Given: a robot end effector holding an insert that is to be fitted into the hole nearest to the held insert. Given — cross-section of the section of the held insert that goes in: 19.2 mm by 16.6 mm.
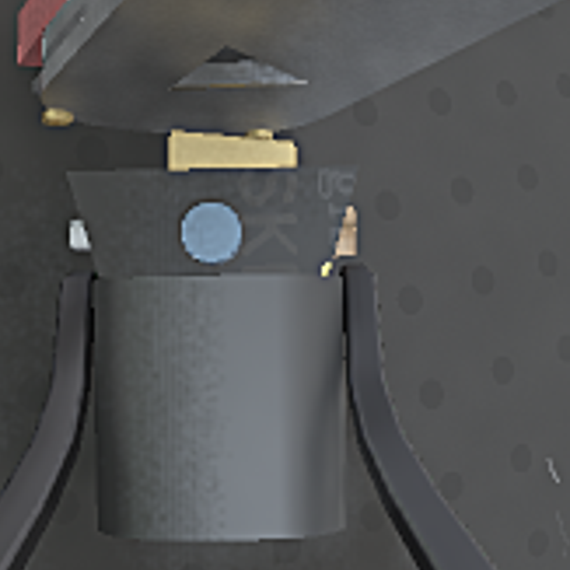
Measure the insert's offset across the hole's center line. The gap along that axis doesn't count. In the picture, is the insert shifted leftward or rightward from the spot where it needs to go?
It's shifted leftward.
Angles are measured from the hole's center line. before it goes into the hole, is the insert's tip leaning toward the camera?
yes
